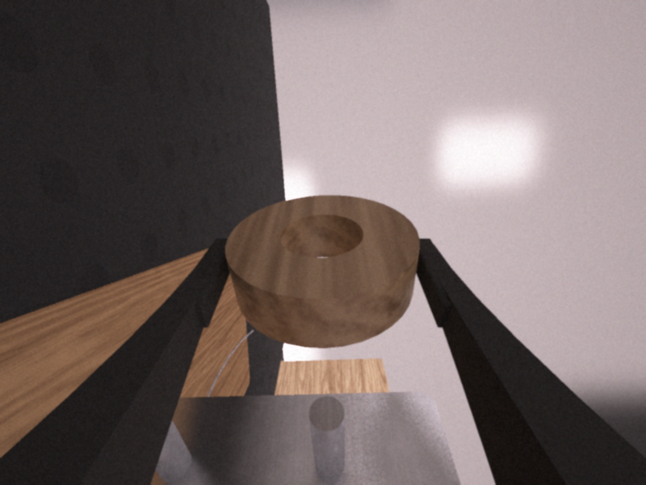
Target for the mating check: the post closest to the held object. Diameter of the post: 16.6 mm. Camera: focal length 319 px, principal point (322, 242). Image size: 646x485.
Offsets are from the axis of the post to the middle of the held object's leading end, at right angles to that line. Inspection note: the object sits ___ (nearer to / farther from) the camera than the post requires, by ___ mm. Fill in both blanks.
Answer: Farther from, 3 mm

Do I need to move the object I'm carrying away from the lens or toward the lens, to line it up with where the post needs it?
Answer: I need to move it toward the lens.

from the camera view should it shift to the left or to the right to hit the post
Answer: to the left

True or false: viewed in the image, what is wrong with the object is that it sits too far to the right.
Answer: True
